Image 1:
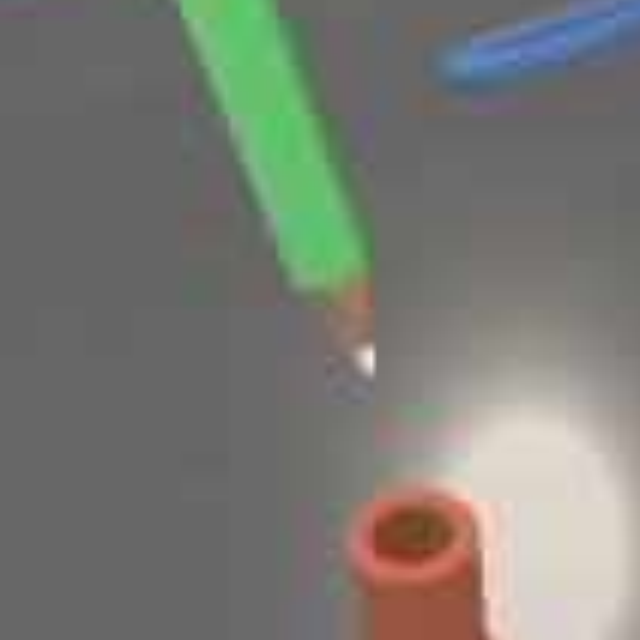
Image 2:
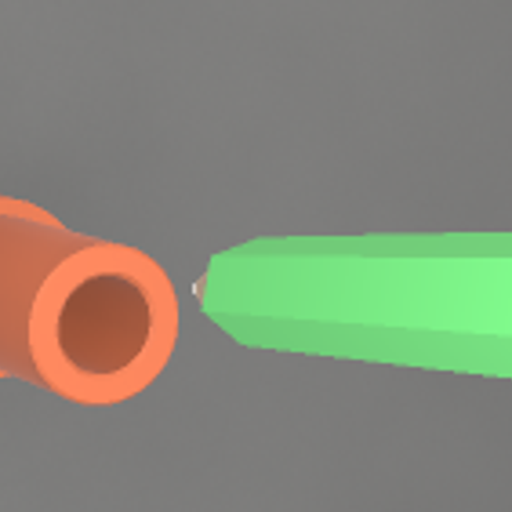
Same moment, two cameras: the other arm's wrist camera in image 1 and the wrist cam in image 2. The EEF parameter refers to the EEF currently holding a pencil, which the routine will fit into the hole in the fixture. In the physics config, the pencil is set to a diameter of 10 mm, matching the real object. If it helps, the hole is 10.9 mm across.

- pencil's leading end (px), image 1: x=371, y=371
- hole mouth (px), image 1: x=411, y=532
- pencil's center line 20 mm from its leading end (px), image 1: x=317, y=232
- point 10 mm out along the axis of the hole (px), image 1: x=404, y=477
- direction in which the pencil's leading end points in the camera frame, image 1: [0.23, 0.72, 0.66]
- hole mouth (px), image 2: x=107, y=325
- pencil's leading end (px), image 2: x=196, y=288
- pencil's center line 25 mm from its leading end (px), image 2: x=289, y=293
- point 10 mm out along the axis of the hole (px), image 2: x=151, y=341
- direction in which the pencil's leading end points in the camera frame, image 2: [-0.48, -0.01, 0.88]
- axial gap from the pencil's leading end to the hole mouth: 22.0 mm
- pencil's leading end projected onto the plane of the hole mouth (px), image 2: x=95, y=259
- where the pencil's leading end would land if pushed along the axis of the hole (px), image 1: x=388, y=498
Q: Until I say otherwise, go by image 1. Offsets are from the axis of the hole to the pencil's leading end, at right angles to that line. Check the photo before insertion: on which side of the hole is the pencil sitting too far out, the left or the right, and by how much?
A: The left, 2.5 mm
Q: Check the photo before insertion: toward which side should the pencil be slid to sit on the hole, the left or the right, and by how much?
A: The right, 2.5 mm
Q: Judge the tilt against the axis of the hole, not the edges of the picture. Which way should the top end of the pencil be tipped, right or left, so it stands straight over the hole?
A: It should be tipped right.
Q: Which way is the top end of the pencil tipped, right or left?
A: It's tipped left.
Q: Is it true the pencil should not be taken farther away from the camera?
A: Yes
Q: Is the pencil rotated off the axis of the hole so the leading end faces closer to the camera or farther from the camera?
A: closer
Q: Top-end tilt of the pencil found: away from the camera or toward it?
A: The top end is tilted 7° away from the camera.
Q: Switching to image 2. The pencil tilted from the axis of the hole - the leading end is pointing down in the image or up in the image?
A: down
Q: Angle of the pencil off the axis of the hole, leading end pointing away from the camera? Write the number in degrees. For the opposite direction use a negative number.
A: 13
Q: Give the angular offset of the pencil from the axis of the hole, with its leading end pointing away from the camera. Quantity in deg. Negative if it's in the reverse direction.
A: 13
